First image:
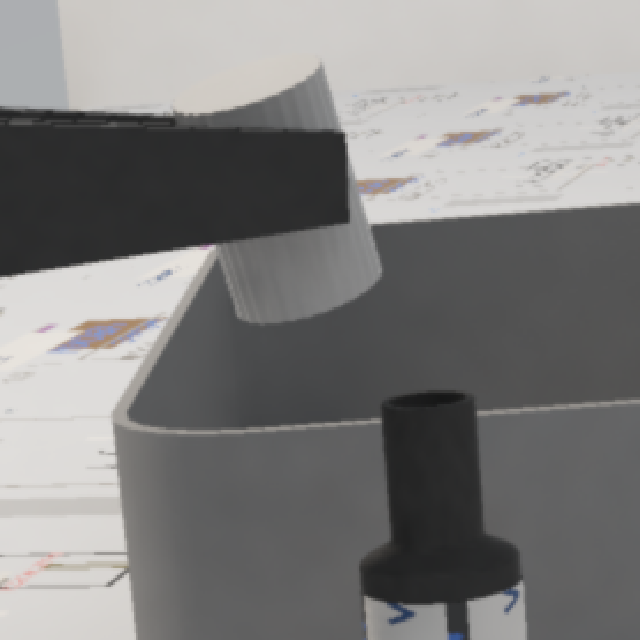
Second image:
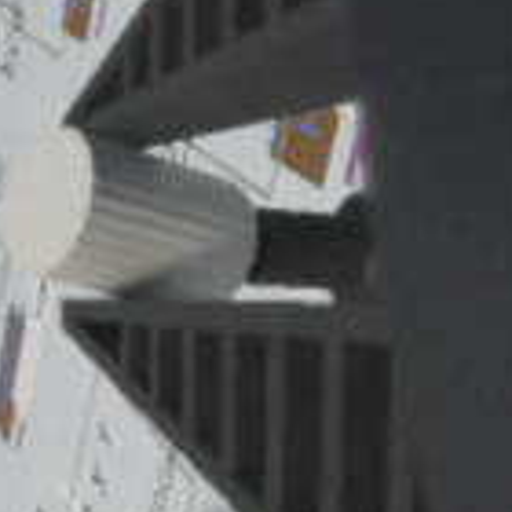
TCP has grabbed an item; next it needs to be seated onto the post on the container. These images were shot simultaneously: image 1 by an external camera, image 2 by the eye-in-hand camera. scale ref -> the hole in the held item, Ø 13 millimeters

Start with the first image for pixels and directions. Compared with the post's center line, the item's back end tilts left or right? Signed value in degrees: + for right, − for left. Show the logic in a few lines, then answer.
Leading end at (309, 291)
20 mm back along its center line: (260, 129)
If it were straight, that would be at (294, 116)
The difference has a component of 34.1 px left
At about 8.7 px/mm, that's 34.1 / 8.7 = 3.9 mm
Its back end leans asin(3.9 / 20) = 11° that way, so its leading end points right
So: -11
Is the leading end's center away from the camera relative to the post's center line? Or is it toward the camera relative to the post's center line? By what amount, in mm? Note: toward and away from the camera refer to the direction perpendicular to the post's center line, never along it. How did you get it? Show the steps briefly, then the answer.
The first image: leading end at (309, 291), post at (427, 399)
The second image: leading end at (208, 246), post at (250, 246)
Let g be the gap along the axis, d the offset away from the first image's camera, and s the offset to the right in the first image
s ≈ -13.0 mm
In the first image it looks 13.6 mm out along the axis: 0.98 g + 0.19 d = 13.6
In the second image it looks 0.4 mm across the axis (down is positive): 1.0 d - 0.06 s = 0.4
Solving: g = 14.0 mm, d = -0.4 mm
So: 0.4 mm toward
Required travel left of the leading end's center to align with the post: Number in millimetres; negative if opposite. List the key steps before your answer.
Leading end at (309, 291), post at (427, 399)
Gap along the axis ≈ 14.0 mm
Pushed straight on, it lands at (319, 409)
Its miss has a component of 108.7 px left
Scale that way ≈ 8.39 px/mm
Offset = 108.7 / 8.39 = 13.0 mm
So: -13.0
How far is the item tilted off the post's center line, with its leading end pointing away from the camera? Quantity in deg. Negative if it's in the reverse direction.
10
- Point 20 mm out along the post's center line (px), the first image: (415, 229)
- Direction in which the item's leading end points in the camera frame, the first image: [0.28, 0.83, 0.48]
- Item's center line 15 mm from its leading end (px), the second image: (116, 220)
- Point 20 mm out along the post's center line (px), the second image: (123, 237)
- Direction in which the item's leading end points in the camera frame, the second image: [0.81, 0.20, 0.54]
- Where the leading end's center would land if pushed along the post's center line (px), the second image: (299, 252)
